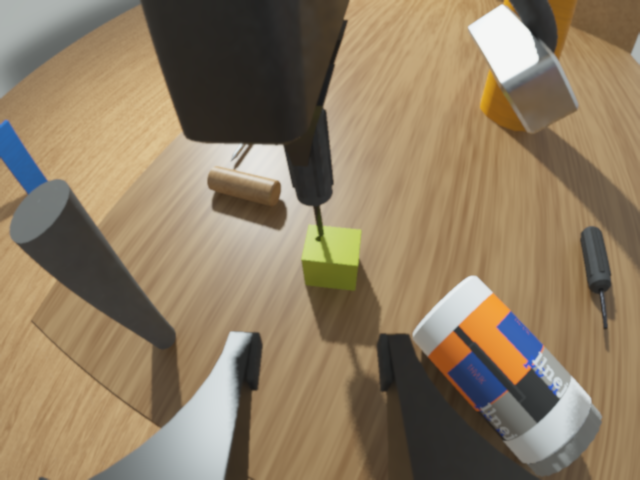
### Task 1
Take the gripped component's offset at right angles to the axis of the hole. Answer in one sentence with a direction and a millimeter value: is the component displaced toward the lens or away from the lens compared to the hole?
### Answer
It is displaced 3 mm away from the lens.
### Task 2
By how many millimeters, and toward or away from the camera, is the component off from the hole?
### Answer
3 mm away from the camera.
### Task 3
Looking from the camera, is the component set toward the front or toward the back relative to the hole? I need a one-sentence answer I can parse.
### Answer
It is set toward the back.
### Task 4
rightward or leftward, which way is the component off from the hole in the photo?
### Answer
rightward
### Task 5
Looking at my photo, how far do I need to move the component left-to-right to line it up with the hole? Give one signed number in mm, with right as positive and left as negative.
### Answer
-2 mm
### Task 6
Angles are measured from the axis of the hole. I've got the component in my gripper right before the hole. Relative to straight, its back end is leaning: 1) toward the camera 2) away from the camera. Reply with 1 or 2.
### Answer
2
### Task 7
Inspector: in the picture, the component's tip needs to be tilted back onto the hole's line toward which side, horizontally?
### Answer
Left
